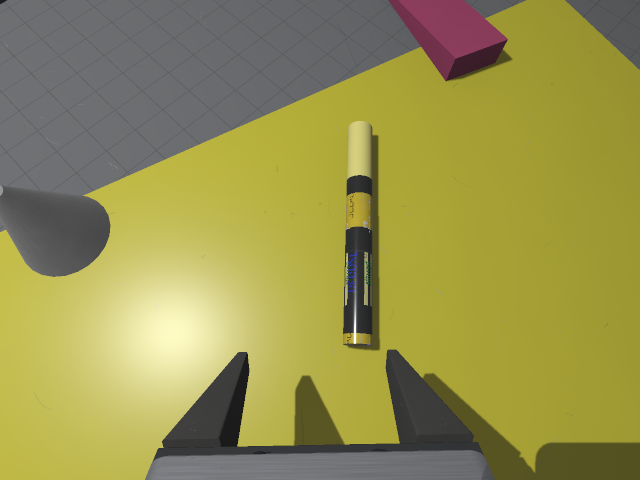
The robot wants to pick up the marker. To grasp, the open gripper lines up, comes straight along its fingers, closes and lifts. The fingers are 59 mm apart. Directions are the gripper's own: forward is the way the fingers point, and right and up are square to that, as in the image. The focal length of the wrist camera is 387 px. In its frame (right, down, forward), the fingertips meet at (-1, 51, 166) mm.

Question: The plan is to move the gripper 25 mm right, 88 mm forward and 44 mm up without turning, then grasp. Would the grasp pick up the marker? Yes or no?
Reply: No

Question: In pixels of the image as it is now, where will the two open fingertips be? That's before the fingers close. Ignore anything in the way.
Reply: (307, 197) and (407, 196)

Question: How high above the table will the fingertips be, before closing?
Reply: 19 mm

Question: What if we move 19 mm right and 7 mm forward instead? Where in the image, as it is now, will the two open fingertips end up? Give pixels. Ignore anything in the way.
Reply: (293, 350) and (426, 347)
